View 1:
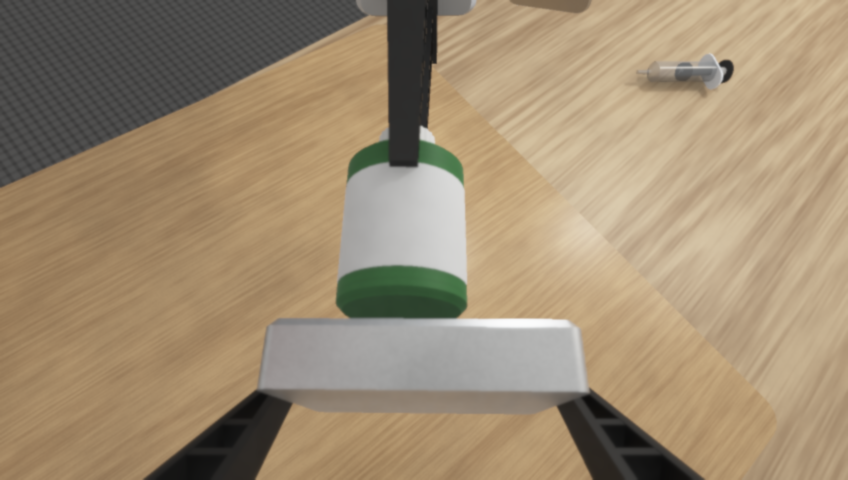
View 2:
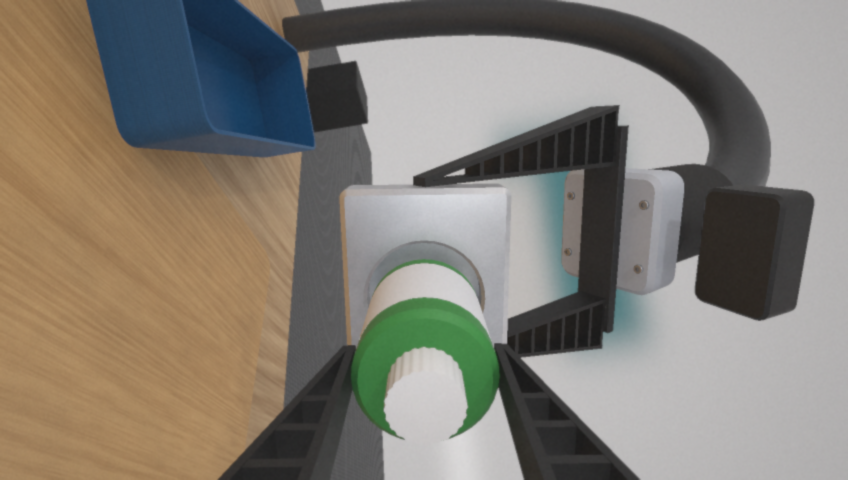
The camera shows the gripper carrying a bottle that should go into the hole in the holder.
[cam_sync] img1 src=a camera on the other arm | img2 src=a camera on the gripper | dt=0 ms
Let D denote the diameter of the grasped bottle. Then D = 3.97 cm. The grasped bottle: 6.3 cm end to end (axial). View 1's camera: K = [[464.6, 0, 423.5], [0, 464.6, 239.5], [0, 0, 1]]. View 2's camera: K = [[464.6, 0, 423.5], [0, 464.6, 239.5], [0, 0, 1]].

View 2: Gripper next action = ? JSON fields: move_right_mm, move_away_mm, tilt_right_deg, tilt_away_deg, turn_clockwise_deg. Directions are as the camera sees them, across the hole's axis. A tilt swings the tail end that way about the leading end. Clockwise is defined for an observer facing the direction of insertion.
{"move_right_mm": 0.0, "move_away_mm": 0.0, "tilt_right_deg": 0, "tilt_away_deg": 0, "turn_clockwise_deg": 0}
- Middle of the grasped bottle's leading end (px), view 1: x=401, y=313
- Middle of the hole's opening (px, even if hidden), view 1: x=400, y=346
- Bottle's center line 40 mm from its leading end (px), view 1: x=405, y=197
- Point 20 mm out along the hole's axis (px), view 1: x=402, y=281
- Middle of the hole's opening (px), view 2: x=424, y=299
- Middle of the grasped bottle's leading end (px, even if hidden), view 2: x=424, y=309
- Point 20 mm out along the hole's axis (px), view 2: x=424, y=320
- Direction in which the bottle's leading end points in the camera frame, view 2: [0.00, -0.23, 0.97]
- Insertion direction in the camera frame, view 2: [0.00, -0.23, 0.97]
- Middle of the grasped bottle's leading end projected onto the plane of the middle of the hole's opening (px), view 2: x=424, y=299
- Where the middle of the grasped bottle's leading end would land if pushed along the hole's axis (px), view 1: x=400, y=346
